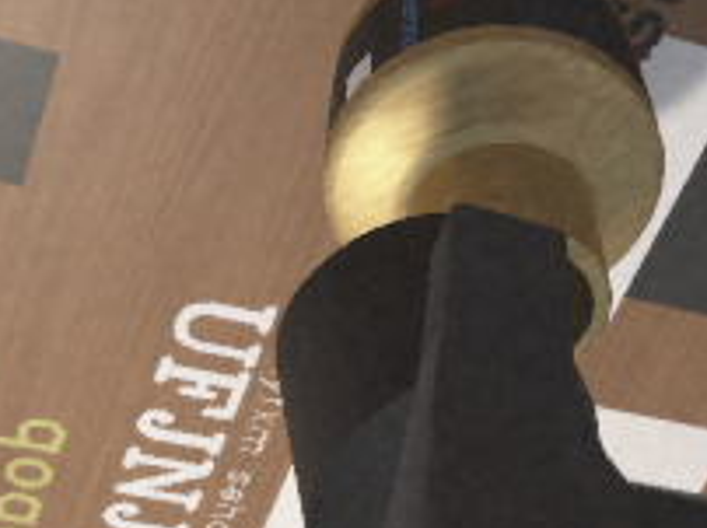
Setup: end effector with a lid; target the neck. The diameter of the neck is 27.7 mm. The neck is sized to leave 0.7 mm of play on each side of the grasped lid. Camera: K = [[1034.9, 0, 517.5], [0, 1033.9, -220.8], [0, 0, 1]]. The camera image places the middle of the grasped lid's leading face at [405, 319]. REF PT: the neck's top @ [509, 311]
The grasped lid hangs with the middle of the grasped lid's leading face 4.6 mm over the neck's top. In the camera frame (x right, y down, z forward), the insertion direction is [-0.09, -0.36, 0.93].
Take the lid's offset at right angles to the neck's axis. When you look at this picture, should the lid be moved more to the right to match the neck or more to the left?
right
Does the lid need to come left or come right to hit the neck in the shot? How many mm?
Right, 13.2 mm
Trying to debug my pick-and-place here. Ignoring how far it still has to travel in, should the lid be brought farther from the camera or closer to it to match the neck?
Farther
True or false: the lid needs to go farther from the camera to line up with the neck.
True
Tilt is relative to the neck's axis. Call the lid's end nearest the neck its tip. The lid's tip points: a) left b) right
a
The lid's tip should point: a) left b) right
b
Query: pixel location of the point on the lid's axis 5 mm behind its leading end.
[416, 351]
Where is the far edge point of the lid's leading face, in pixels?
[412, 411]
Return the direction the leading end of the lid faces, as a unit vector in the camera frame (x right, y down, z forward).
[-0.36, -0.33, 0.87]
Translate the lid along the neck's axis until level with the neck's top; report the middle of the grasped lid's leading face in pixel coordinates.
[406, 288]
